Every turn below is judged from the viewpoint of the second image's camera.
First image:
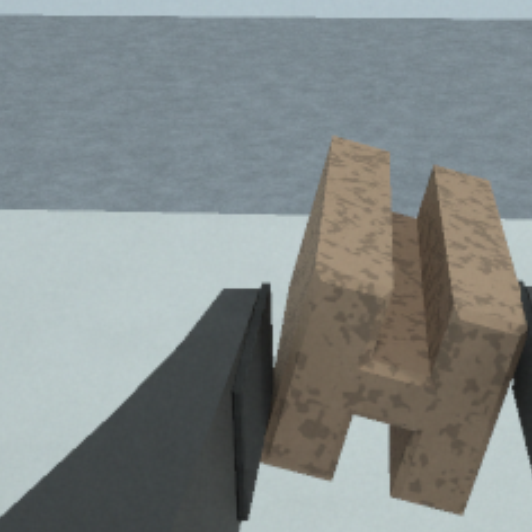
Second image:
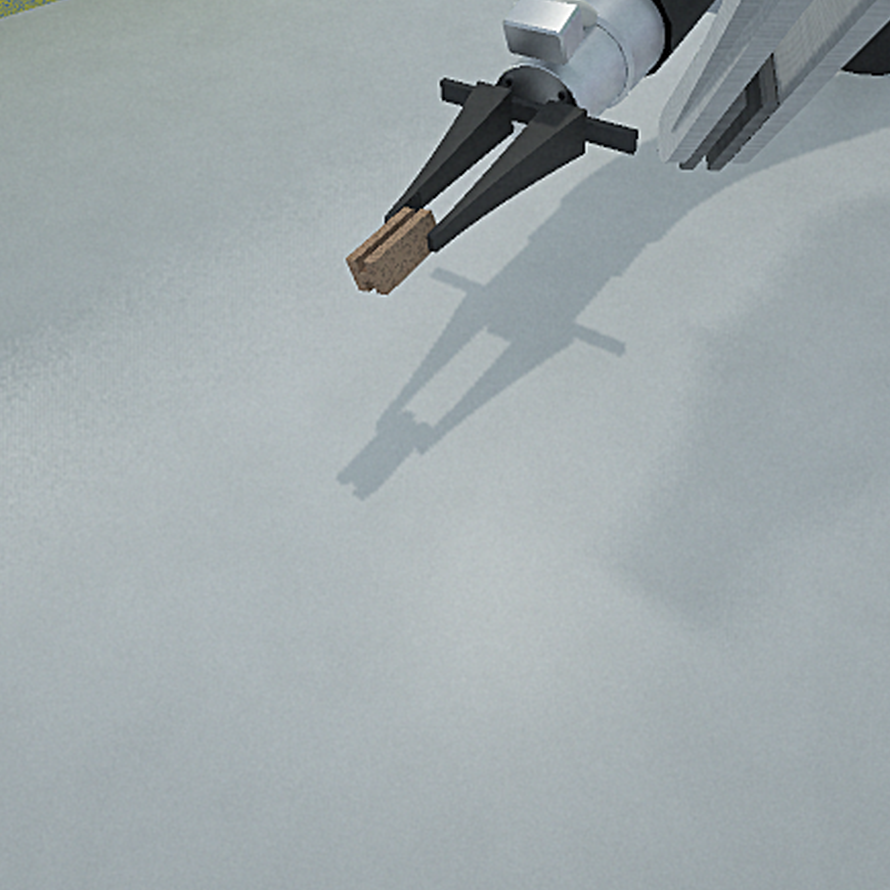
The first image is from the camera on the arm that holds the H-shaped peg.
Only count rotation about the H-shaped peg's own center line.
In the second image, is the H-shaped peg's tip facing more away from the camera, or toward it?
toward
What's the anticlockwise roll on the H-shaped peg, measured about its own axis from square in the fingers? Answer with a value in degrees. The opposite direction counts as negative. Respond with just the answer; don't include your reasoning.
17
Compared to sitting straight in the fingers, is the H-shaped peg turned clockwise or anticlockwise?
anticlockwise
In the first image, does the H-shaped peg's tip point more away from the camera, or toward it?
away
